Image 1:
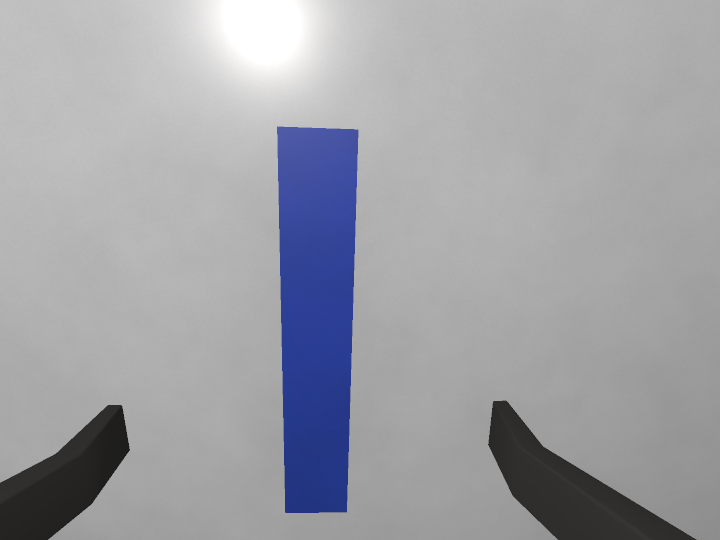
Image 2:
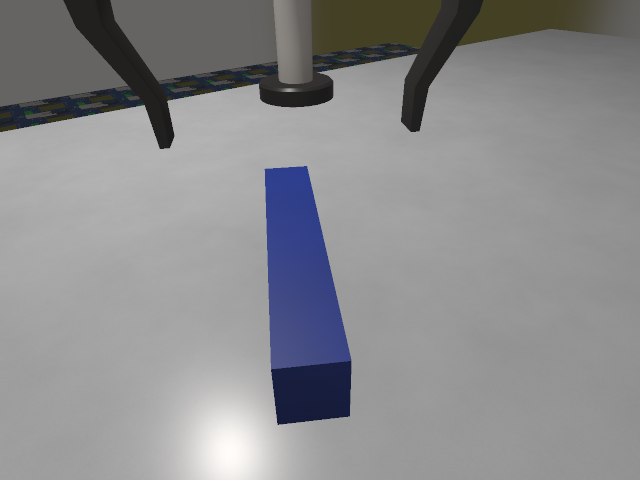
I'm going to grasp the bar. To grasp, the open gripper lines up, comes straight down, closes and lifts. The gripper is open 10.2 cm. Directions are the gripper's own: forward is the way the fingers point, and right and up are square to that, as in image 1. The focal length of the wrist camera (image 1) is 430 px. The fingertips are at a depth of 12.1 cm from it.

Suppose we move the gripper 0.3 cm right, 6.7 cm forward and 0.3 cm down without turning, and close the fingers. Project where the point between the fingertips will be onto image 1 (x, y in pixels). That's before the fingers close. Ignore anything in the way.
[330, 332]

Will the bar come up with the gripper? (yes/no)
yes
